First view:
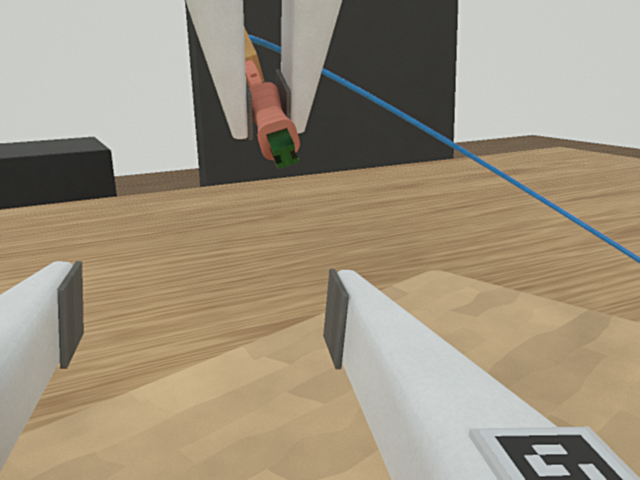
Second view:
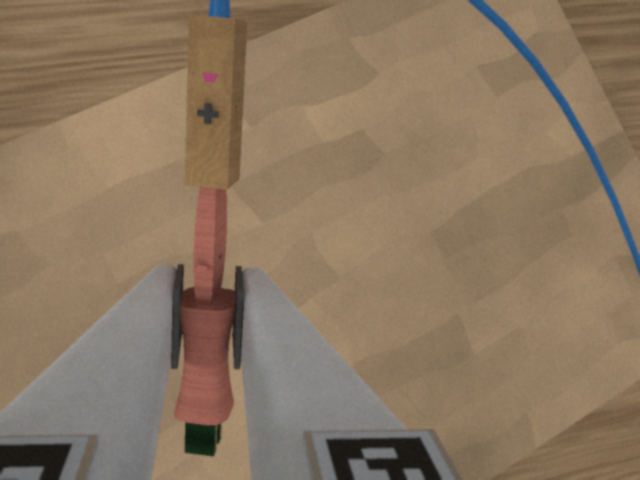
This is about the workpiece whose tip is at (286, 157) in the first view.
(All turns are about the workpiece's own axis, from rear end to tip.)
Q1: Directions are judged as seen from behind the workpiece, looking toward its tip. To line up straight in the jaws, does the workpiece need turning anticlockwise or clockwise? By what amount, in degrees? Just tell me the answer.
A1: 14 degrees anticlockwise
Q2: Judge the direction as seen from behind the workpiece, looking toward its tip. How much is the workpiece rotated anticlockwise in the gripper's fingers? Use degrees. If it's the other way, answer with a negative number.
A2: -14
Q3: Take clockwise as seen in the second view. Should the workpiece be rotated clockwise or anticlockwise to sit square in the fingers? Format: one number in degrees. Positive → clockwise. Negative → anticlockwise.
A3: -14
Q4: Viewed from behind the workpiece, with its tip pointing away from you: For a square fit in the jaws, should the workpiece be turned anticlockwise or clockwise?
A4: anticlockwise
